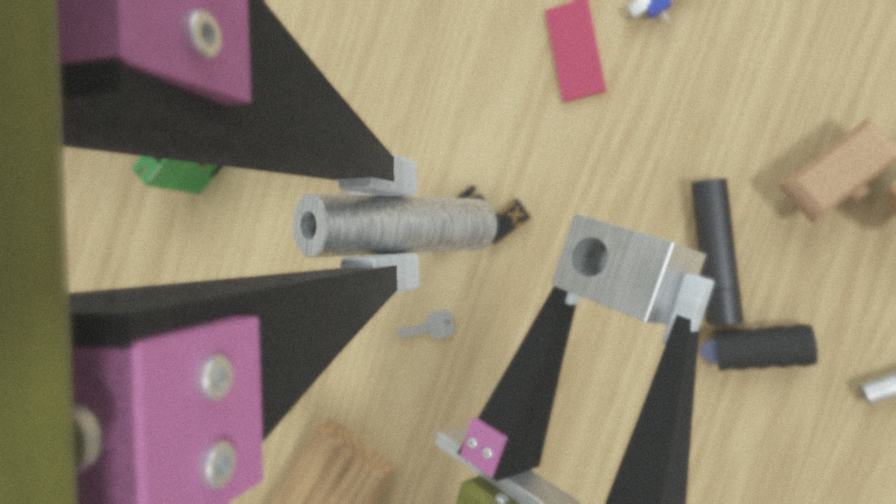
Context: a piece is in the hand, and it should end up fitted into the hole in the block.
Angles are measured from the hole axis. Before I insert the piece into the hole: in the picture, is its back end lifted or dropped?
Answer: Dropped

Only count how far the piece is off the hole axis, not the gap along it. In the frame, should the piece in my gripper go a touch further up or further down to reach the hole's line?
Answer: down

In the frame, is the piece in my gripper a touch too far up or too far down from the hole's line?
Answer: up

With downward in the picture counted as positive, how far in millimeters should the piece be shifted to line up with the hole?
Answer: +0.8 mm

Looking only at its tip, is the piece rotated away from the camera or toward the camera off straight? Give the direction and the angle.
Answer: Toward the camera, 3°

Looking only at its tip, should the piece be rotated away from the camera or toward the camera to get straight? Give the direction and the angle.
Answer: Away from the camera, 3°

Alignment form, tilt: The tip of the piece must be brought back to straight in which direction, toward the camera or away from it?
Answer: The tip must be brought back 3° away from the camera.

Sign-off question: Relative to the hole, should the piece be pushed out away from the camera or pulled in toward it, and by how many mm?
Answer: Out away from the camera, 2.8 mm

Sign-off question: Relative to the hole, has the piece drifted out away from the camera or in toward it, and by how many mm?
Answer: In toward the camera, 2.8 mm

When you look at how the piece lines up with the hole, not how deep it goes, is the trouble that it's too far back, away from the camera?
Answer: No
